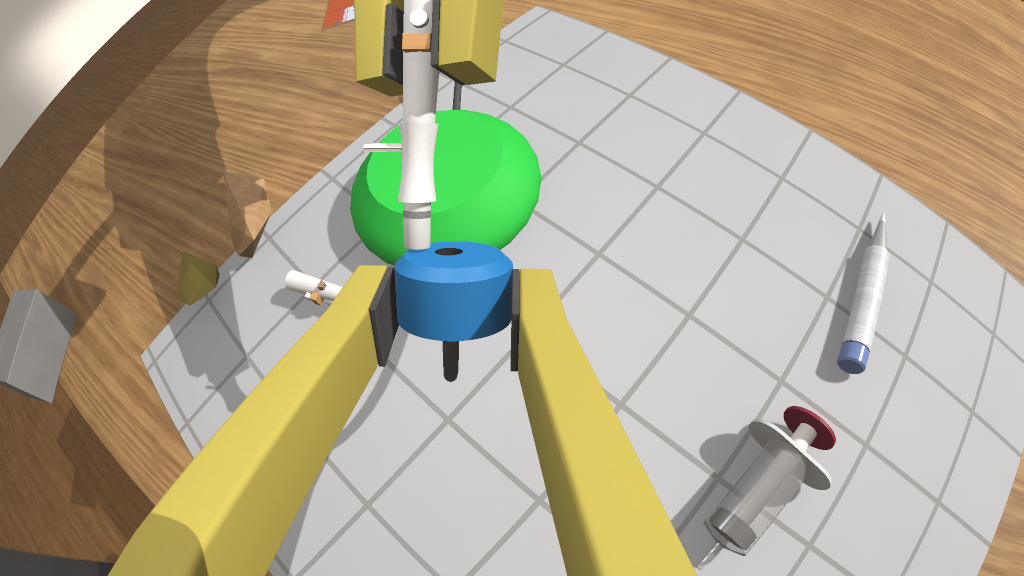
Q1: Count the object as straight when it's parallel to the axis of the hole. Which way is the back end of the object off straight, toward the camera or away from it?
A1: Away from the camera, by 3°.

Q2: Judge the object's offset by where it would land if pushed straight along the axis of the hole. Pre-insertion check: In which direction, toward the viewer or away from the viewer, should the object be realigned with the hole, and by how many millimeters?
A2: Toward the viewer, 2.2 mm

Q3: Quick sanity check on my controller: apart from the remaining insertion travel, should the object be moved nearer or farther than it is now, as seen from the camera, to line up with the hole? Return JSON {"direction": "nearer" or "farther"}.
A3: {"direction": "nearer"}

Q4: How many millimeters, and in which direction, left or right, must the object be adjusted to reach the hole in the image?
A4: 7.9 mm, right

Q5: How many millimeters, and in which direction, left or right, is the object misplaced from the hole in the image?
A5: 7.9 mm, left

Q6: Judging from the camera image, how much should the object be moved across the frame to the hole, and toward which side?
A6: 7.9 mm toward the right

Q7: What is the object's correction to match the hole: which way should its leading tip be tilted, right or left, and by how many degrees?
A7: Right, 2 degrees
